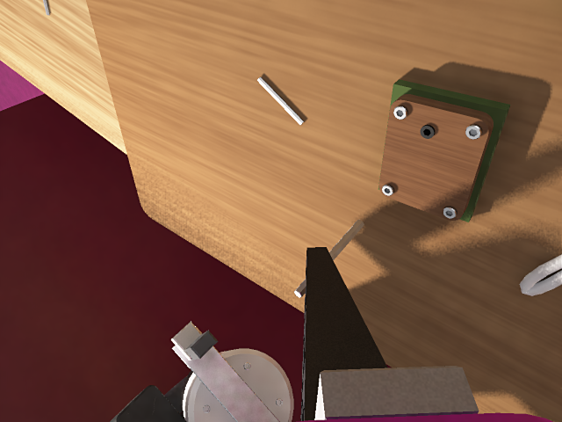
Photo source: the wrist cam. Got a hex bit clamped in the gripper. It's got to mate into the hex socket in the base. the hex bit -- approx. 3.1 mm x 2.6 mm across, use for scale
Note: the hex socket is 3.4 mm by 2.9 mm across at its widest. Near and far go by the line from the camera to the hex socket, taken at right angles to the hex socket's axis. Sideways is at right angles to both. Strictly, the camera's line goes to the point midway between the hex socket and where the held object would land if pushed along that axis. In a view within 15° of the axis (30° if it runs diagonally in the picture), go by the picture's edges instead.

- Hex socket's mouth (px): (427, 132)
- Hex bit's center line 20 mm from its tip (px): (327, 260)
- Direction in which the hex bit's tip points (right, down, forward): [0.62, -0.57, 0.54]
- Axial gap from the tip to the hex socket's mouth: 64.5 mm
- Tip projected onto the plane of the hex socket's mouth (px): (430, 140)
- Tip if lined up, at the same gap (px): (355, 213)
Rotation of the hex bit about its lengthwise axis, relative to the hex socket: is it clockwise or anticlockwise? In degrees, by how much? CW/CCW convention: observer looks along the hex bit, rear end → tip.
Unclear from this view: somewhere between 17 degrees clockwise and 20 degrees anticlockwise. I'd look again from closer, or from another side.
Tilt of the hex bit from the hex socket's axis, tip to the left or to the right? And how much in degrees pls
1 degree right
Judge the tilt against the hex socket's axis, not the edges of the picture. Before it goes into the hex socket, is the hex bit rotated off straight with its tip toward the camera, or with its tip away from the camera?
It's rotated with its tip toward the camera.
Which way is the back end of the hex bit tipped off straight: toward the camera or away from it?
The back end is tipped away from the camera.
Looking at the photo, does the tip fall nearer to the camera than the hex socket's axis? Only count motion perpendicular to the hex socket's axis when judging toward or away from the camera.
No
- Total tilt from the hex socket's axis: 5 degrees
